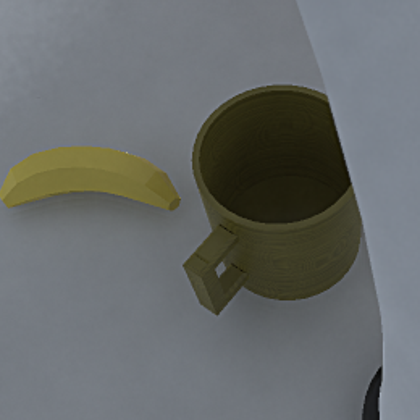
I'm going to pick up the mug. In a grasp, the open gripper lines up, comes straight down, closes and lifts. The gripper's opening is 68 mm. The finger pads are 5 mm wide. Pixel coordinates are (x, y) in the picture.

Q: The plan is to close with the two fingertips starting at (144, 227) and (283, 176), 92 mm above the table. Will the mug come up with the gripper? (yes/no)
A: no
